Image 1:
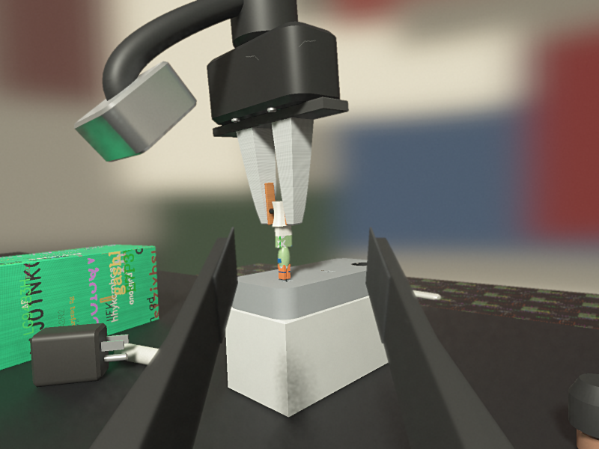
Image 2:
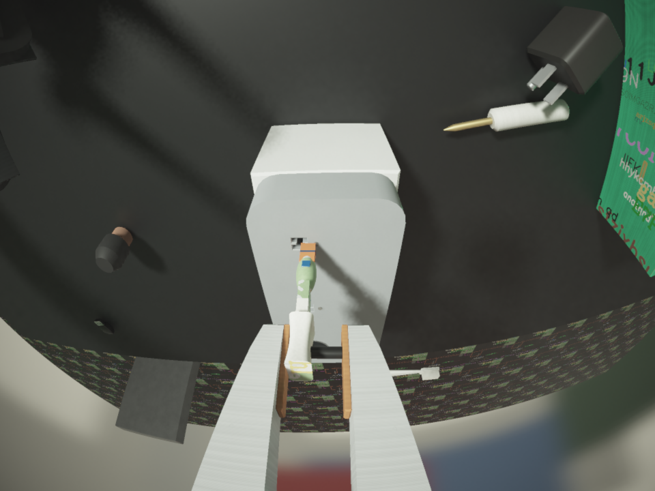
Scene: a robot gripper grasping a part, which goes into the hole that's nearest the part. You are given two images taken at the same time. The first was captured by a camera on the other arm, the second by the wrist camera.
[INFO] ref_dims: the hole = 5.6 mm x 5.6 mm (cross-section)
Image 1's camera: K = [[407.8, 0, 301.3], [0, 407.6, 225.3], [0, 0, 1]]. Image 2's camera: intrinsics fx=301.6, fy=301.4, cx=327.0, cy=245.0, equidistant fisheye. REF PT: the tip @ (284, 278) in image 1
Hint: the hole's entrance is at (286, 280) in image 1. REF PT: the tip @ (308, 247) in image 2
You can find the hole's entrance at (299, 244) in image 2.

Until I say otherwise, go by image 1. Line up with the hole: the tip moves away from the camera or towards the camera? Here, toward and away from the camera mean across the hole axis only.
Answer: towards

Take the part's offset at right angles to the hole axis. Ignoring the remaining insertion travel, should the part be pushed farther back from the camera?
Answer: No.

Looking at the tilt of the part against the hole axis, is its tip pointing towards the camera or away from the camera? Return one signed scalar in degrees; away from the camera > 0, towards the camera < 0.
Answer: 0

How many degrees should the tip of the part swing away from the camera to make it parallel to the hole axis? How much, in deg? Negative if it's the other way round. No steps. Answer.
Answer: 0
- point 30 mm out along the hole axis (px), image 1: (285, 231)
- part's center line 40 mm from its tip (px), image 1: (283, 213)
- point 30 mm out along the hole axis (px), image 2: (293, 312)
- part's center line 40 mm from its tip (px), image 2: (301, 347)
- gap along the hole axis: 1 mm
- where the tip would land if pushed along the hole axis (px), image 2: (308, 246)
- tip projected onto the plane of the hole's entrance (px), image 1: (284, 280)
